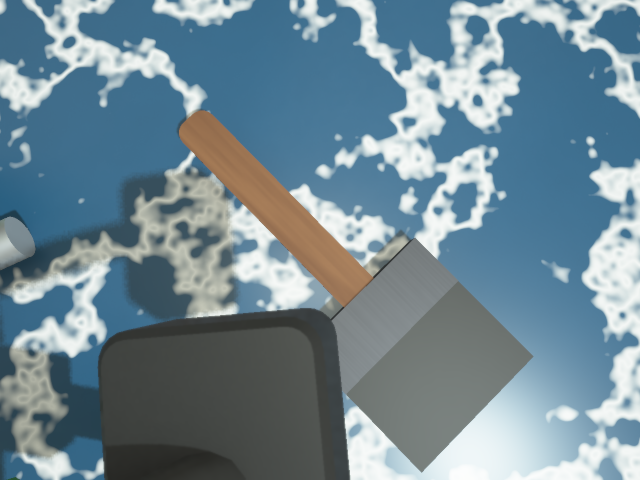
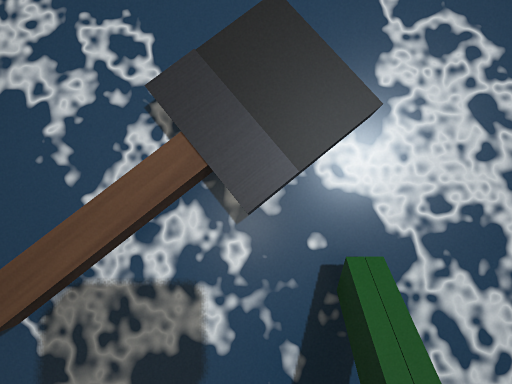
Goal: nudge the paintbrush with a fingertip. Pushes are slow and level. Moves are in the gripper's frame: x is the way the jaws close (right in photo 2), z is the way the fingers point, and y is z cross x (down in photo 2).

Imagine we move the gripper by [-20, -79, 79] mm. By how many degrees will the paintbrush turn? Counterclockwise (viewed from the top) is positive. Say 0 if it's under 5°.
31
